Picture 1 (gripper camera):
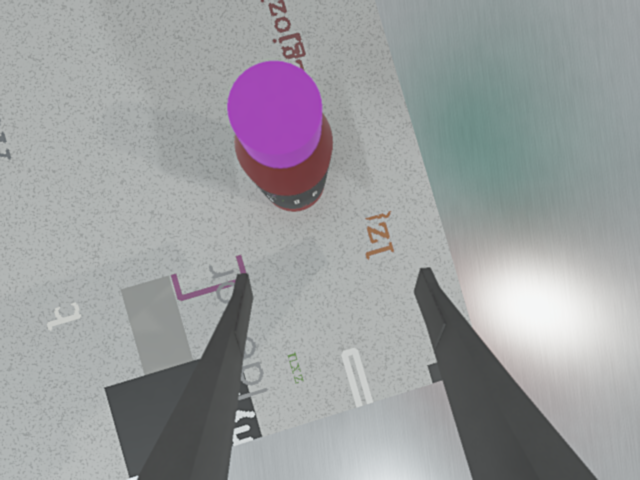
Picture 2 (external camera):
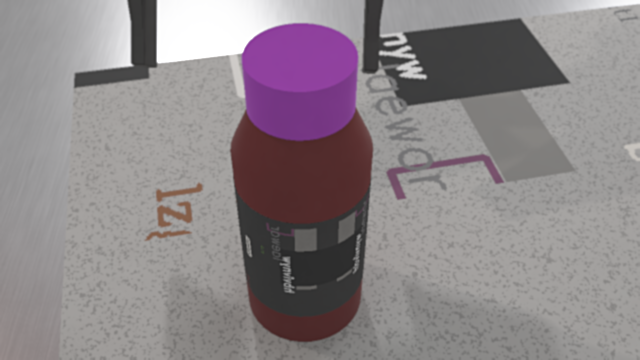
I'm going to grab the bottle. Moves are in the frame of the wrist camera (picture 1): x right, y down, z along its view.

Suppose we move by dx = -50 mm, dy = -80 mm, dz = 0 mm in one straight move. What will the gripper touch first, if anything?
The bottle
